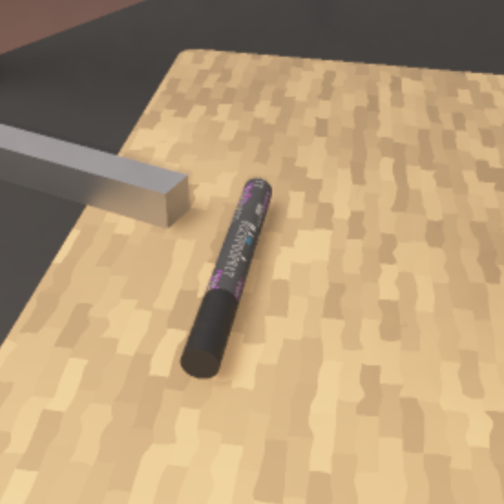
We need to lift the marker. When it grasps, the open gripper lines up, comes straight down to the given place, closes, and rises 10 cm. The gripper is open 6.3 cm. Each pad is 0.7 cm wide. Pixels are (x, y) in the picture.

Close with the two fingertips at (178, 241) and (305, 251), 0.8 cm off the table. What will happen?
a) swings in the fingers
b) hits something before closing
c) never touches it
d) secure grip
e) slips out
d
